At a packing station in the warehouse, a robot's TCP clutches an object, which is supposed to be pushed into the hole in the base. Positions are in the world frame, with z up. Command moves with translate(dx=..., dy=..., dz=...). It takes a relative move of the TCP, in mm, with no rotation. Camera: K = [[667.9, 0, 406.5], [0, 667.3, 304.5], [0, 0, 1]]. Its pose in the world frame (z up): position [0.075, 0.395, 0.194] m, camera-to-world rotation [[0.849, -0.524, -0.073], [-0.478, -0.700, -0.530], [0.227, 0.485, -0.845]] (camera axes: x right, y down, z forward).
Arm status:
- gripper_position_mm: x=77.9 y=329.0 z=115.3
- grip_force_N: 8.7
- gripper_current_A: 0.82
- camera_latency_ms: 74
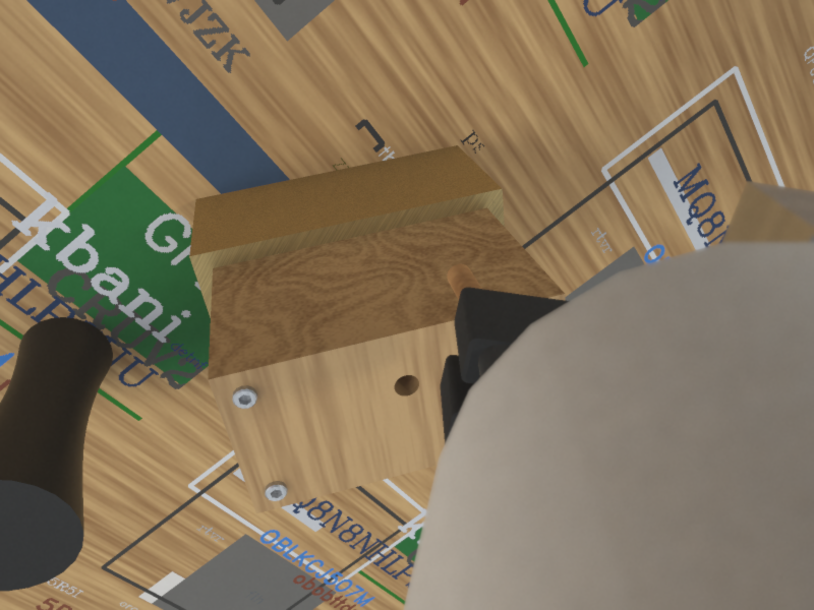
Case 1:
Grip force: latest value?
8.7 N

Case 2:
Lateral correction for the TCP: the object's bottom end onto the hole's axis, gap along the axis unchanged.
translate(dx=-20.6, dy=-17.5, dz=0.0)
